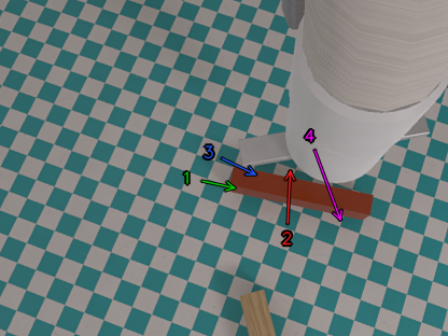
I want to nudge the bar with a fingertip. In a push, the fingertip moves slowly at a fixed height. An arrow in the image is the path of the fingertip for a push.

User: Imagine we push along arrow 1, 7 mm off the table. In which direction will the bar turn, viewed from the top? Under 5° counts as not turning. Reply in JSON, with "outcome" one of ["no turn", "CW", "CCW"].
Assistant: {"outcome": "no turn"}
